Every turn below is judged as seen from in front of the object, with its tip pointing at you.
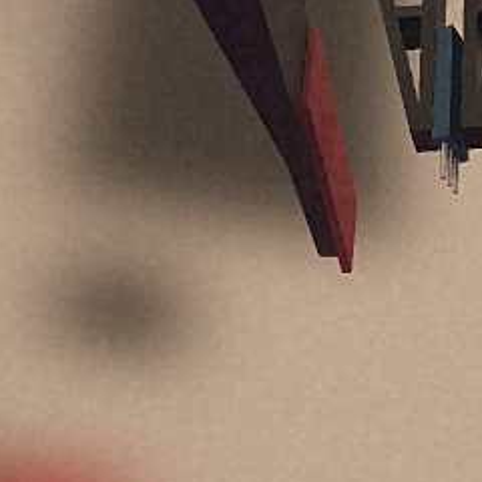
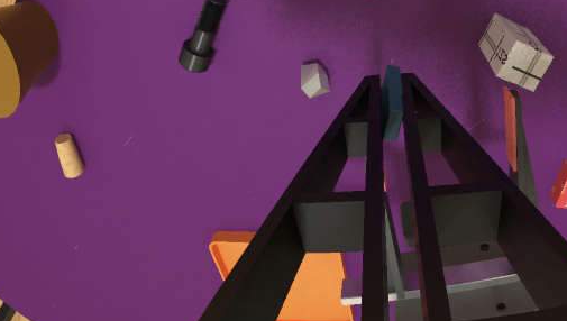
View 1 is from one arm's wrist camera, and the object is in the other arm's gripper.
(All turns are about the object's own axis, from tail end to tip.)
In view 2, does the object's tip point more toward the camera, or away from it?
away
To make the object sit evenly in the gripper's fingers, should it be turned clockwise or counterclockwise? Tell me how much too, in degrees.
16° clockwise
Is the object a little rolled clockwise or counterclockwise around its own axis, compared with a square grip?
counterclockwise
